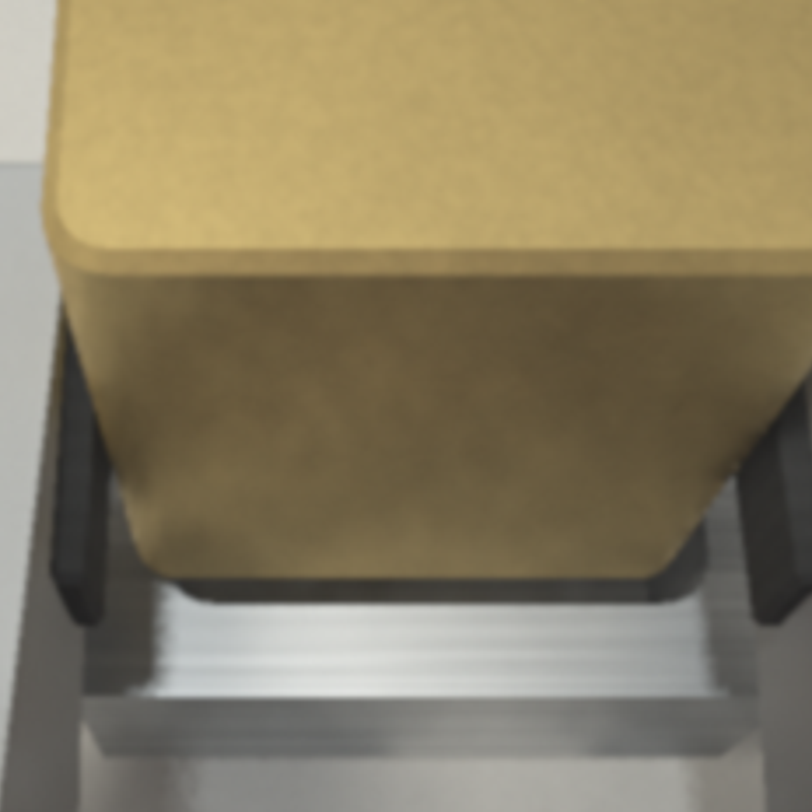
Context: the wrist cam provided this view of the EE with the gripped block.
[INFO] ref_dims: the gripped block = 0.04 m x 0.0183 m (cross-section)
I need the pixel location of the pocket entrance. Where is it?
(432,478)
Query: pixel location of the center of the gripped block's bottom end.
(403,461)
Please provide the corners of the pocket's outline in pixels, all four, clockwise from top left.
(169,361), (686,361), (714,604), (160,604)
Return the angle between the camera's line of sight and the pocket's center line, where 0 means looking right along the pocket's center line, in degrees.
19
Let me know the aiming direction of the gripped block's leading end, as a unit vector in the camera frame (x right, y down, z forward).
[0.00, 0.46, 0.89]
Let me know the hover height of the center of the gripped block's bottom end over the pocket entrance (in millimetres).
2.5
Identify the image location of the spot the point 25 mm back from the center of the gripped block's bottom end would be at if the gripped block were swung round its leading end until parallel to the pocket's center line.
(425,331)
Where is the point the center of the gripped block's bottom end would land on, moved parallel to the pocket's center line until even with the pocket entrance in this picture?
(401,471)
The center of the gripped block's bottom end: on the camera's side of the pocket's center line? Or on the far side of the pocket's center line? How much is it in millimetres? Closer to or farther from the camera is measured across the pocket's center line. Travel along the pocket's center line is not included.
0.0 mm
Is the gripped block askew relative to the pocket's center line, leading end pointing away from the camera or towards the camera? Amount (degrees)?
0 degrees
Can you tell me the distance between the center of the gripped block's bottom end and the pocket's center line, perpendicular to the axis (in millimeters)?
2.4
